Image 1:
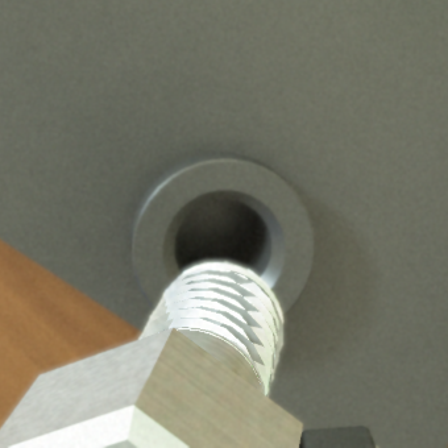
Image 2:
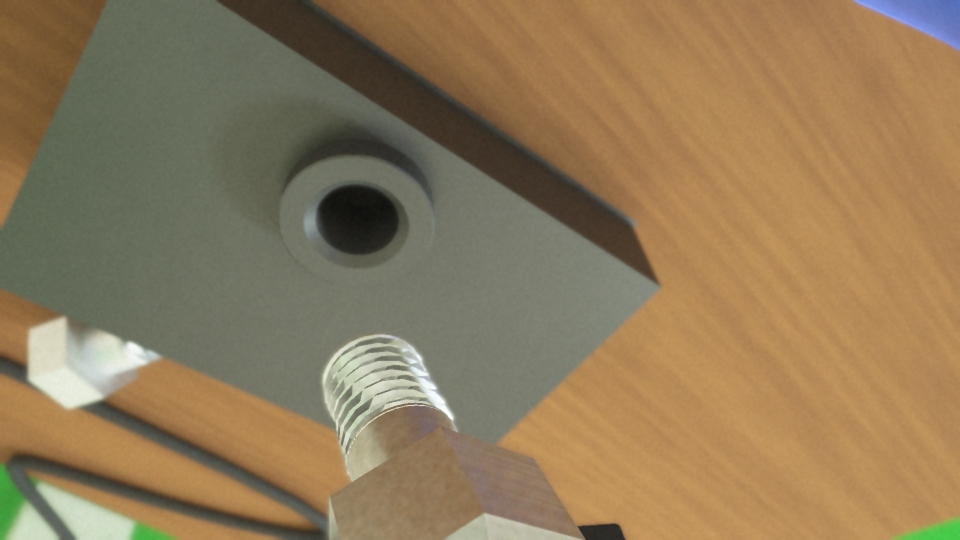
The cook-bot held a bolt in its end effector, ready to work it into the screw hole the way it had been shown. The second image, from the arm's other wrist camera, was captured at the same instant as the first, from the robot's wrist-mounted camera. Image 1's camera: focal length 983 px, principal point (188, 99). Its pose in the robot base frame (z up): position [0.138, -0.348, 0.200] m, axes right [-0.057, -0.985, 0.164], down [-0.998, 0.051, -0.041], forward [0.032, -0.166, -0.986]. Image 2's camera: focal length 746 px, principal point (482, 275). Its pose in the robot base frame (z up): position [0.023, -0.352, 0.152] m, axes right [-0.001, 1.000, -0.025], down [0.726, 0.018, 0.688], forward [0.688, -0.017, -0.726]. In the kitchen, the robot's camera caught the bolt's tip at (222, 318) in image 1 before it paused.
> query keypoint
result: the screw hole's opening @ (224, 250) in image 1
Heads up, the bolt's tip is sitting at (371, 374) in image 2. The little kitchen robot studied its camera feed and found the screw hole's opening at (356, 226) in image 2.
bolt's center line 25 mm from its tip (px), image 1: (179, 426)
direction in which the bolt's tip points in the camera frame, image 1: [0.21, -0.22, 0.95]
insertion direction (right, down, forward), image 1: [-0.07, -0.10, 0.99]
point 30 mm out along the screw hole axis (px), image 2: (346, 321)
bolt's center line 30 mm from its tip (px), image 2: (427, 509)
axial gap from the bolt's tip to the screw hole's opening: 40.7 mm
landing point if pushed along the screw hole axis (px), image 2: (379, 234)
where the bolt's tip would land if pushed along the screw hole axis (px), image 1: (198, 239)
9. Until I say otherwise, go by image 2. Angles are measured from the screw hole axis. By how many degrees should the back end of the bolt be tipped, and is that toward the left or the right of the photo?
15°, toward the left.
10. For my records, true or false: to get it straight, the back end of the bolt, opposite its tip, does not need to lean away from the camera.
False
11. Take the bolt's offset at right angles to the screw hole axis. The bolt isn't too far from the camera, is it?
Yes, it is.
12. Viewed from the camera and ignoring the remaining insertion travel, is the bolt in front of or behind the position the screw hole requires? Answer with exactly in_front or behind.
behind
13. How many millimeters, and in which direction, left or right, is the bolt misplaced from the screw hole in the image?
4.6 mm, right
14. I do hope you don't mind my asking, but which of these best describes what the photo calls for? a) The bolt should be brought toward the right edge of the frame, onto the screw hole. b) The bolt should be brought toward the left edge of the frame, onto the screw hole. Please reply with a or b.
b
